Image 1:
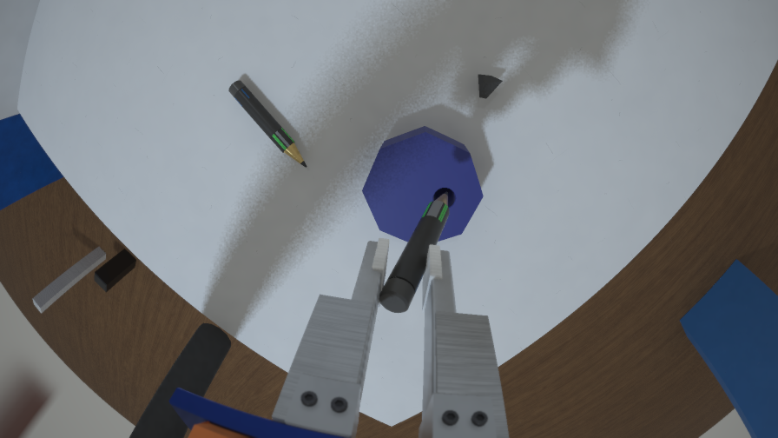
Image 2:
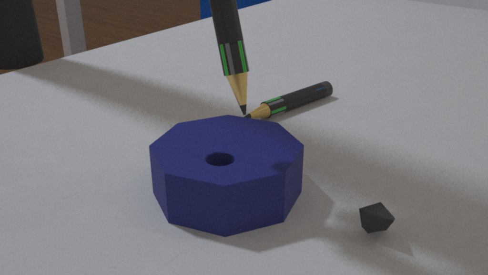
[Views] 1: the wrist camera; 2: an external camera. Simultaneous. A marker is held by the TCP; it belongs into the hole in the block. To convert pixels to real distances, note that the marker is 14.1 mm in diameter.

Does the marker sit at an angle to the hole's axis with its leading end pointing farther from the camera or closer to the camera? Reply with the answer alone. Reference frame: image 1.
closer

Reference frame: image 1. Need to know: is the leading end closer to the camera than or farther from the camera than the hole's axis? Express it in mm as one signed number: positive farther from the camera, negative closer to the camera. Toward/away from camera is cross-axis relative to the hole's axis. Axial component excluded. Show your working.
Image 1: leading end at (446, 192), hole at (444, 198)
Image 2: leading end at (244, 114), hole at (220, 158)
Let g be the gap along the axis, d the offset away from image 1's camera, and s the offset to the right in image 1
s ≈ 2.4 mm
In image 1 it looks -3.5 mm out along the axis: 0.36 g + 0.93 d - 0.01 s = -3.5
In image 2 it looks 23.5 mm out along the axis: 0.88 g - 0.1 d - 0.46 s = 23.5
Solving: g = 26.4 mm, d = -13.9 mm
Answer: -13.9

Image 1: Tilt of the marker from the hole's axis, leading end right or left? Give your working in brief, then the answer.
Leading end at (446, 192)
50 mm back along its center line: (425, 237)
If it were straight, that would be at (453, 225)
The difference has a component of 30.6 px left
At about 1.89 px/mm, that's 30.6 / 1.89 = 16.2 mm
Its tail end leans asin(16.2 / 50) = 19° that way, so its leading end points right
Answer: right

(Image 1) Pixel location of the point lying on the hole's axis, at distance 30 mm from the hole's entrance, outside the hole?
(447, 214)

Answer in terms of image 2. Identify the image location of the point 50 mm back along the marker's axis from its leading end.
(226, 23)

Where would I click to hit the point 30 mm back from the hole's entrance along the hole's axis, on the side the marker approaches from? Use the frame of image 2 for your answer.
(218, 109)

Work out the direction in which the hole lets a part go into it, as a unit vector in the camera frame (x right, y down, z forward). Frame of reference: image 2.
[0.00, 0.90, 0.44]

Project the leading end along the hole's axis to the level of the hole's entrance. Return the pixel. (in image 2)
(244, 157)

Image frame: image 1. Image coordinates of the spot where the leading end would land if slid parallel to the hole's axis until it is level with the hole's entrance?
(443, 180)

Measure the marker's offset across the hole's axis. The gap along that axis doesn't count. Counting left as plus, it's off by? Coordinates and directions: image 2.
-14.1 mm

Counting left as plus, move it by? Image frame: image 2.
14.1 mm
